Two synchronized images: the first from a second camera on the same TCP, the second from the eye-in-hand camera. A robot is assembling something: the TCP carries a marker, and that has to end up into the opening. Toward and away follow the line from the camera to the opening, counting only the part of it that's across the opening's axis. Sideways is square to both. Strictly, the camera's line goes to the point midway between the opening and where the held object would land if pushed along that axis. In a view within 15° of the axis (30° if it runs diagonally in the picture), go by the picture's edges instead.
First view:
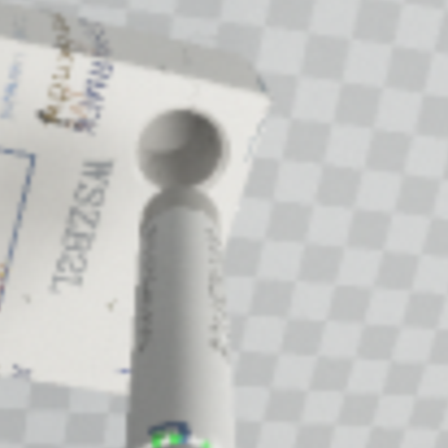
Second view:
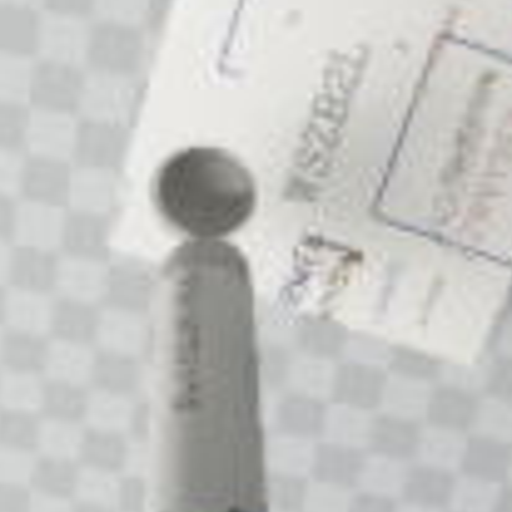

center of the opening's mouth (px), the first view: [180, 153]
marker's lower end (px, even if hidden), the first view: [180, 220]
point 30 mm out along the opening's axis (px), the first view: [204, 209]
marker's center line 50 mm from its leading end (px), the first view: [180, 353]
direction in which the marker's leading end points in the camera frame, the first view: [0.01, -0.53, 0.85]
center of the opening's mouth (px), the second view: [206, 196]
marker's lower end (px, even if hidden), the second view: [206, 275]
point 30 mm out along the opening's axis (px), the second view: [178, 256]
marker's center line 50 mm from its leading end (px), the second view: [206, 425]
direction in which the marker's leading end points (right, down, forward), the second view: [0.01, -0.53, 0.85]
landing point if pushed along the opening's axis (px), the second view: [236, 200]
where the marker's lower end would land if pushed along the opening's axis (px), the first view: [153, 152]
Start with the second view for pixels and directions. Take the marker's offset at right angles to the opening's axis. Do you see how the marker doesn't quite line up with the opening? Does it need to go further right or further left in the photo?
It needs to go further left.
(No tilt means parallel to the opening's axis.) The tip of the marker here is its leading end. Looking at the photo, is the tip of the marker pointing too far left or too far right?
It's pointing too far left.
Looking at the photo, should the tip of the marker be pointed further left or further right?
It should be pointed further right.
